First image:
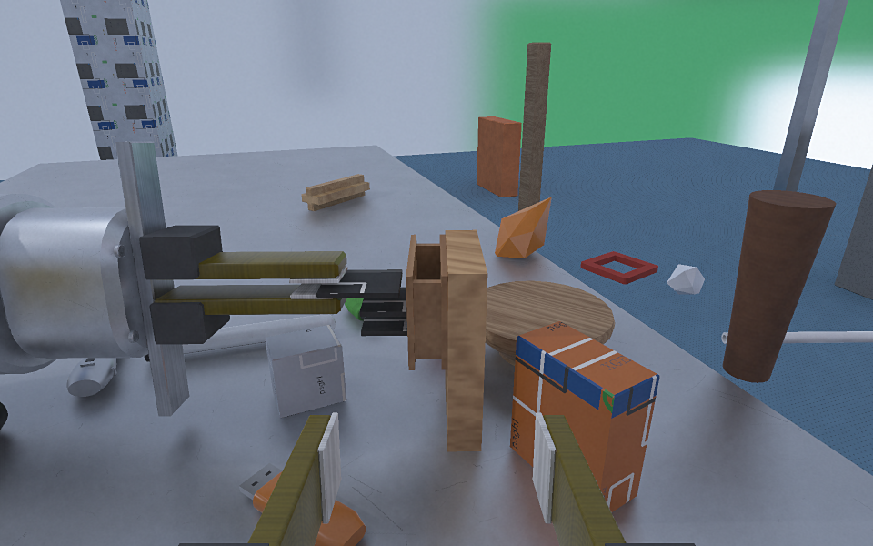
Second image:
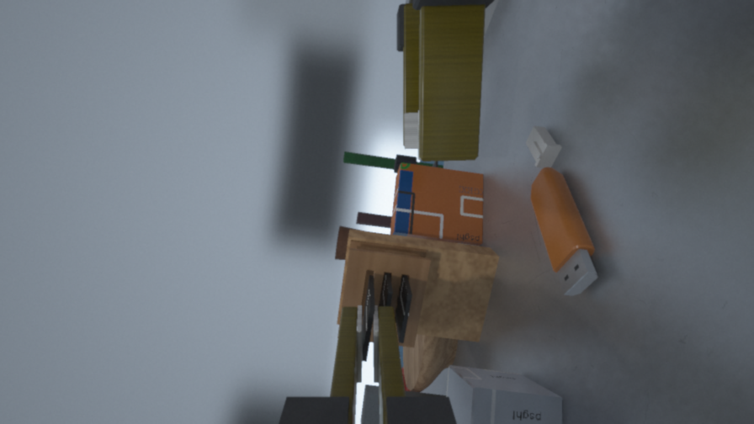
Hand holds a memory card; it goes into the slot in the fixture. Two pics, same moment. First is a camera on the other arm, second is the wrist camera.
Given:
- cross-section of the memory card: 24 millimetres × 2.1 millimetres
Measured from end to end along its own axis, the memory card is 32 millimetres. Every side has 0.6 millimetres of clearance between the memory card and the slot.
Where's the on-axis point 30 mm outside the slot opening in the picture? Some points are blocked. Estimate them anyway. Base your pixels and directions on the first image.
(335, 282)

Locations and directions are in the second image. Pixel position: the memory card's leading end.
(368, 297)

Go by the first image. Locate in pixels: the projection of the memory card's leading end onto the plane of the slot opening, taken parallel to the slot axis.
(409, 282)

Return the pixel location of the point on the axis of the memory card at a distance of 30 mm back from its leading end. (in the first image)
(327, 283)

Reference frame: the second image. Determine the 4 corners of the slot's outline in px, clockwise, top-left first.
(367, 270), (374, 271), (367, 317), (360, 317)

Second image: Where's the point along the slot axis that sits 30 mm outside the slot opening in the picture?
(367, 328)

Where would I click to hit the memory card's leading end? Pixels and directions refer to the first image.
(400, 282)

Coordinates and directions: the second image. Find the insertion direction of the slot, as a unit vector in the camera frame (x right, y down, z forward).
[0.00, -0.23, 0.97]

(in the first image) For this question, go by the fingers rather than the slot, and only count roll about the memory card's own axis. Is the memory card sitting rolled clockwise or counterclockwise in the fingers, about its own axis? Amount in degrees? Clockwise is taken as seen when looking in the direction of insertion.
clockwise, 8°

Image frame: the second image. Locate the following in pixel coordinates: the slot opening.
(367, 294)

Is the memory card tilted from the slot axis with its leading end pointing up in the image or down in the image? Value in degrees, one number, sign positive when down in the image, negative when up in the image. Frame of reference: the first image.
0

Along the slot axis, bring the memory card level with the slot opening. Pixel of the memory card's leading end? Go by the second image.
(368, 294)

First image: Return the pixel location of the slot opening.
(409, 281)

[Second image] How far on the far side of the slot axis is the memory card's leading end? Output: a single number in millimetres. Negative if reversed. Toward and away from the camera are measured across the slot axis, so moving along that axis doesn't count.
+0.1
